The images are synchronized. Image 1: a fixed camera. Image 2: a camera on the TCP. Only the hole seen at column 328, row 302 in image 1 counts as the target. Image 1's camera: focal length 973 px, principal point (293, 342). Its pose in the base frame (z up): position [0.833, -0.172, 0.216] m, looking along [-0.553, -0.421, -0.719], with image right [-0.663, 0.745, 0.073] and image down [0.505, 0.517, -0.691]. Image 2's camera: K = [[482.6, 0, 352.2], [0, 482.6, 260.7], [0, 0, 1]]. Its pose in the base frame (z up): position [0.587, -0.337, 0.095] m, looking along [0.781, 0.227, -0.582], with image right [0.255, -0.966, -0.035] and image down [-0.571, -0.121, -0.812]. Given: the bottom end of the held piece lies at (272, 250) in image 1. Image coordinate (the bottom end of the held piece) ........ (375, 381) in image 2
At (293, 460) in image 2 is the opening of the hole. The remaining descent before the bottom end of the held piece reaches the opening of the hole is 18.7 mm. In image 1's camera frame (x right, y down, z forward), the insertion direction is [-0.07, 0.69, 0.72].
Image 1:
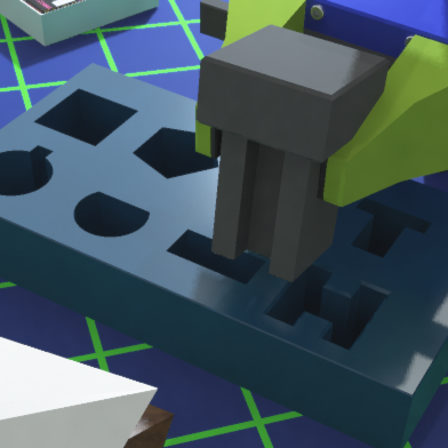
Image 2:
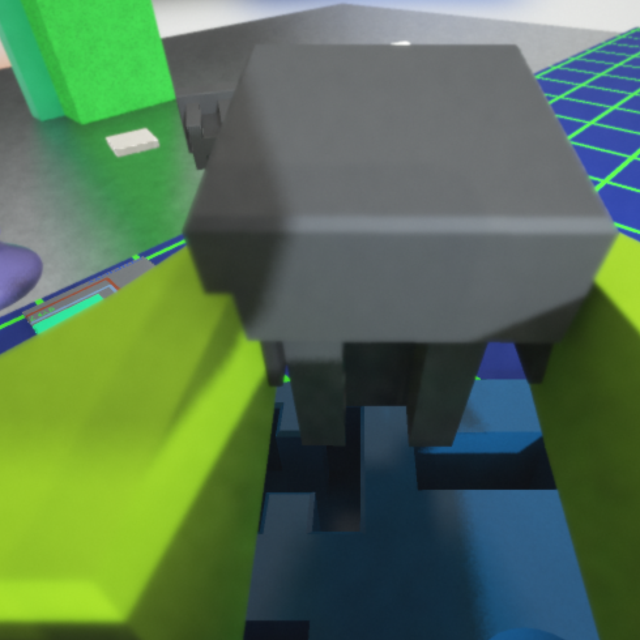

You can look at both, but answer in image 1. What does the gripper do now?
Tilt the held piece's rear end 2° left and 11° towards the camera, pivoting on its tip. Move the held piece 20 mm right and 2 mm towards the camera. Then push it straight in.
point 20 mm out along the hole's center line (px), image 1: (334, 256)
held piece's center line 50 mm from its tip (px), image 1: (293, 99)
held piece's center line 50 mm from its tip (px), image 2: (386, 194)
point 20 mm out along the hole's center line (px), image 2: (283, 403)
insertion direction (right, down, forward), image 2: [0.04, 0.81, 0.58]
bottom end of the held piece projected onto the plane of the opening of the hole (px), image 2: (375, 434)
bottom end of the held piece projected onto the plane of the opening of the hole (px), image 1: (269, 293)
